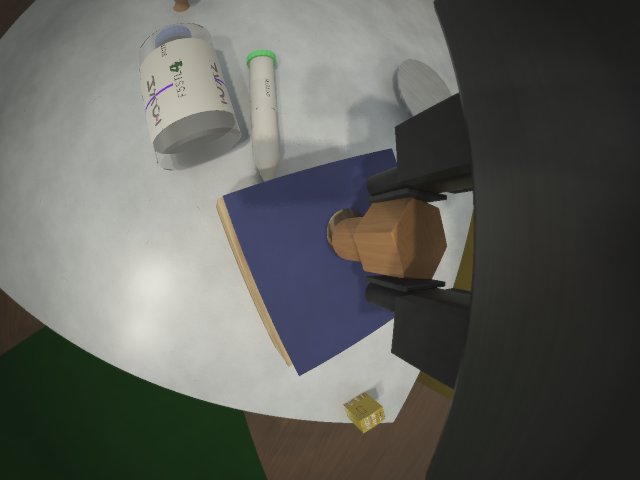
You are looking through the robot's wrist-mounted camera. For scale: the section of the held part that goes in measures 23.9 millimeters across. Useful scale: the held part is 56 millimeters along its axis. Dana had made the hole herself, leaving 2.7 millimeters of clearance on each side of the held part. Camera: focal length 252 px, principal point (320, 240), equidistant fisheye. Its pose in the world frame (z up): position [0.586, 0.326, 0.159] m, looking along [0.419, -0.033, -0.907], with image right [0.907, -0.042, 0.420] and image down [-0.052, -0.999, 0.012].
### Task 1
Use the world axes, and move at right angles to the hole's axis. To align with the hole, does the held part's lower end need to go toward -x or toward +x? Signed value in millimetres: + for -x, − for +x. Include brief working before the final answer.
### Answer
Move toward the bottom of the picture ≈ -3.6 mm, along [-0.04, -1.00, 0.00]
Move further from the camera ≈ 3.0 mm, along [1.00, -0.04, 0.00]
x: -3.6 × -0.04 + 3.0 × 1.0 = 3.1 mm
Answer: -3.1
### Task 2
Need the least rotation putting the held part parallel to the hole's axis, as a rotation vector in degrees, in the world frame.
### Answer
[0, -2, 0]
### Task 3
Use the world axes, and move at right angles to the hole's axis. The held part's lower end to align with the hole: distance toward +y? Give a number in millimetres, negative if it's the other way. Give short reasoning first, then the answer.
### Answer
Move toward the bottom of the picture ≈ -3.6 mm, along [-0.04, -1.00, 0.00]
Move further from the camera ≈ 3.0 mm, along [1.00, -0.04, 0.00]
y: -3.6 × -1.0 + 3.0 × -0.04 = 3.5 mm
Answer: 3.5
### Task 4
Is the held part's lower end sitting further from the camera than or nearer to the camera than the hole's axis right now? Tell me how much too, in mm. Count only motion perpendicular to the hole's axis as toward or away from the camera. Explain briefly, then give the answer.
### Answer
Tip at (348, 239), hole at (349, 233)
Gap along the axis ≈ 3.4 mm
Pushed straight in, it lands at (345, 239)
Its miss has a component of 4.3 px nearer to the camera
Scale that way ≈ 1.44 px/mm
Offset = 4.3 / 1.44 = 3.0 mm
Answer: Nearer, 3.0 mm
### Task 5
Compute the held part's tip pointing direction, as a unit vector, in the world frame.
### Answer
[-0.04, 0.00, -1.00]
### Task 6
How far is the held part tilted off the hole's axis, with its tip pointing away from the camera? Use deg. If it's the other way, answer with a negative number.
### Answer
-2
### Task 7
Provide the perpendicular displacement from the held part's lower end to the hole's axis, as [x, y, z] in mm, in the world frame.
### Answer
[3.1, 3.4, 0.0]
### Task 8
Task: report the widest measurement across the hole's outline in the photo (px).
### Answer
49 px
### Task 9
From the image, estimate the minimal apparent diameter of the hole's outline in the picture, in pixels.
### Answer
42 px
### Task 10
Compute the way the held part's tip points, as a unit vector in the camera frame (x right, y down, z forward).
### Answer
[-0.45, -0.01, 0.89]
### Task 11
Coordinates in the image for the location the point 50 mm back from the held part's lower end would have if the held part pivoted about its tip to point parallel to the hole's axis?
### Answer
(410, 240)
